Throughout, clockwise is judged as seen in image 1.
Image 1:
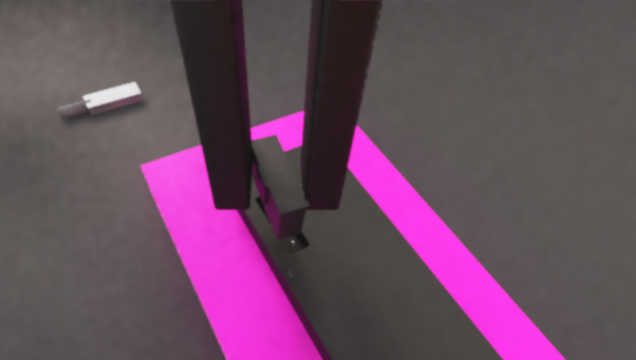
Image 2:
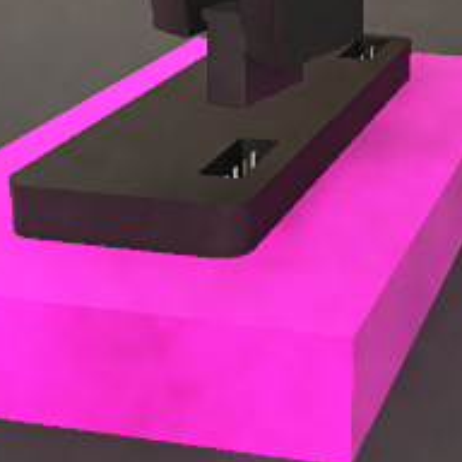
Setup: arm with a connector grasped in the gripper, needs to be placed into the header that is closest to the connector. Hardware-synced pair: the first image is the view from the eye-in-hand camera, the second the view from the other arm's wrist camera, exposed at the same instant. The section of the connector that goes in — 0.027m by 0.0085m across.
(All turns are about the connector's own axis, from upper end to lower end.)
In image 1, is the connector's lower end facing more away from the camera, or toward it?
away

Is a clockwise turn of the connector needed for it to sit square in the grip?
yes

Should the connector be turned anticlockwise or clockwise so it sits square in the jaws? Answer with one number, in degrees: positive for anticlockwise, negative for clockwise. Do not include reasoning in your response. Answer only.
-20
